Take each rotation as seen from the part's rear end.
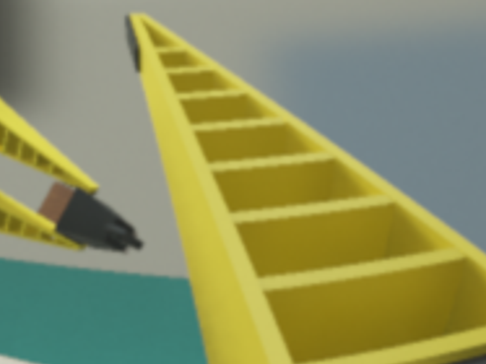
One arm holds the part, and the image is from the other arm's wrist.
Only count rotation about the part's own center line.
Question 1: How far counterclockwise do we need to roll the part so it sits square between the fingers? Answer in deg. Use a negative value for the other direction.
-27
